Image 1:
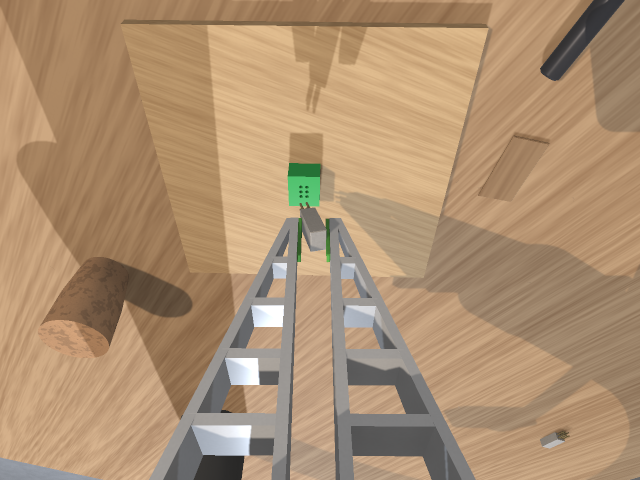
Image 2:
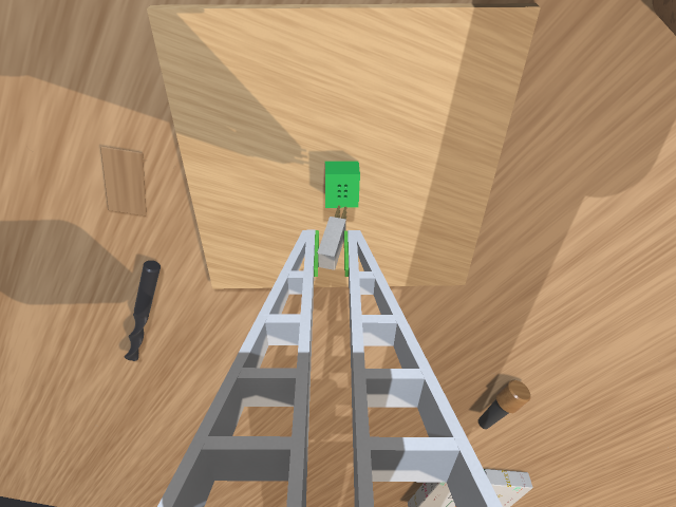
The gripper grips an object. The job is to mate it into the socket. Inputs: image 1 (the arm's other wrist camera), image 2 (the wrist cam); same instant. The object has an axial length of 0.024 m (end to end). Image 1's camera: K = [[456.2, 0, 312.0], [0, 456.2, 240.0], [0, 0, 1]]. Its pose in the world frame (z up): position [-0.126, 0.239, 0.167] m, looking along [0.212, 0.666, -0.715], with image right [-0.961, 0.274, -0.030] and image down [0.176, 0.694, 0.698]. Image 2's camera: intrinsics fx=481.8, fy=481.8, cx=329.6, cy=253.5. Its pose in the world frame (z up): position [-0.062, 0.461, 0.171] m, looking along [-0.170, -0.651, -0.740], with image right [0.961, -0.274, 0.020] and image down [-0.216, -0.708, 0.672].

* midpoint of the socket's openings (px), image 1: [304, 191]
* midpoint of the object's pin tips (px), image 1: [303, 209]
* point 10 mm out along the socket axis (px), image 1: [302, 207]
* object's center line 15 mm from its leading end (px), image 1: [312, 228]
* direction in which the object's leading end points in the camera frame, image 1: [-0.24, -0.54, 0.81]
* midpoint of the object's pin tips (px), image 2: [342, 211]
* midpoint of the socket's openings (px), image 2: [342, 191]
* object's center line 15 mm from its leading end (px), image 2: [332, 241]
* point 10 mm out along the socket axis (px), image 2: [343, 206]
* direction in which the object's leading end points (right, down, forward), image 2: [0.25, -0.77, 0.58]
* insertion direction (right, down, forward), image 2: [-0.02, -0.67, 0.74]
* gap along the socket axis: 0.0120 m
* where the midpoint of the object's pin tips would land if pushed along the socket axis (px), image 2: [341, 193]
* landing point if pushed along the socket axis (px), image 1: [304, 190]
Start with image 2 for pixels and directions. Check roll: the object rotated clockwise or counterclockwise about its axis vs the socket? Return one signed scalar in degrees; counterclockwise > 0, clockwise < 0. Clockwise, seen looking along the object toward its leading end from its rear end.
0.0
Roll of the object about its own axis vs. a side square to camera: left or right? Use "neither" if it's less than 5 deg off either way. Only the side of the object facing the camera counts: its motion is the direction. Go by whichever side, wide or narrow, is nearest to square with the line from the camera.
left
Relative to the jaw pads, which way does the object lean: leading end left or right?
right
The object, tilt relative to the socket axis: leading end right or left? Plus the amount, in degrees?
16.2 deg right
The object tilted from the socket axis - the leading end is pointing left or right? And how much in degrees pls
16.2 deg right
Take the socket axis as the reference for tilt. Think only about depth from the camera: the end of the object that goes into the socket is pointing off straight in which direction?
Toward the camera
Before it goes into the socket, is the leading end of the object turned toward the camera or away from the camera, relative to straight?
toward
